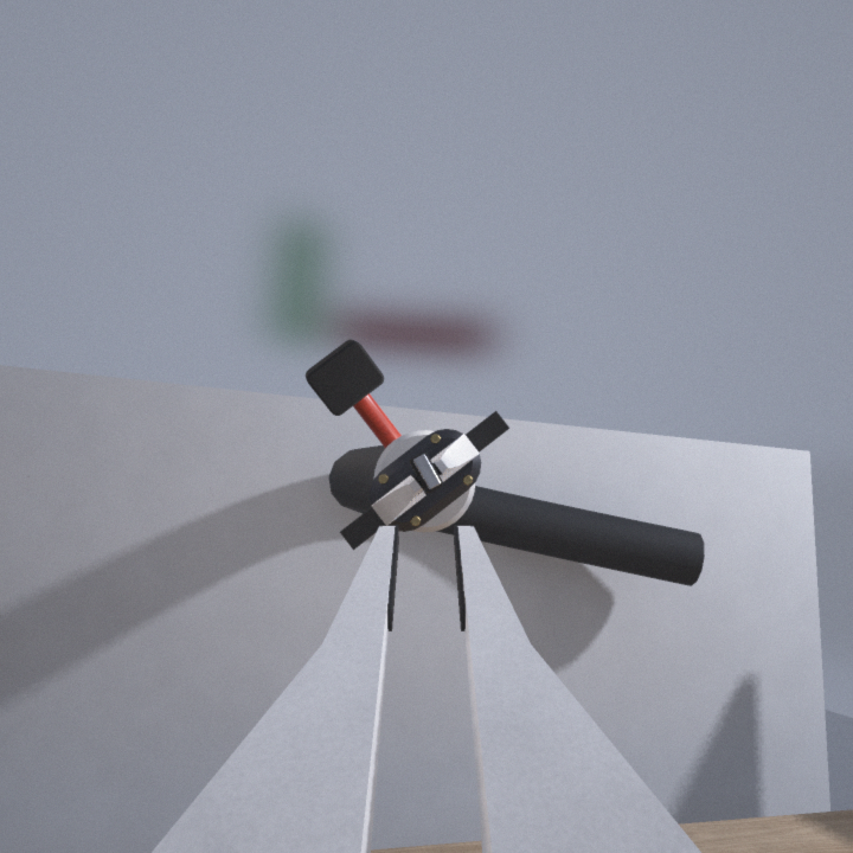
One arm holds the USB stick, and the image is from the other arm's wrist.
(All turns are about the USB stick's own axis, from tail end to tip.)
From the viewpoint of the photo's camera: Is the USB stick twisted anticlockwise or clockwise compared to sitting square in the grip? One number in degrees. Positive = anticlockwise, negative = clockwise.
-8

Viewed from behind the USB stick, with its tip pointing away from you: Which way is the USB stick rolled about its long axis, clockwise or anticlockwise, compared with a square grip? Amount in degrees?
8 degrees anticlockwise

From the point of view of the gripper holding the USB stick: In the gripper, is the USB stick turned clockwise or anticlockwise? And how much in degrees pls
8 degrees anticlockwise

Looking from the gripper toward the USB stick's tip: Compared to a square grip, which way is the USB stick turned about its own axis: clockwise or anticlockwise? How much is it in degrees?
8 degrees anticlockwise
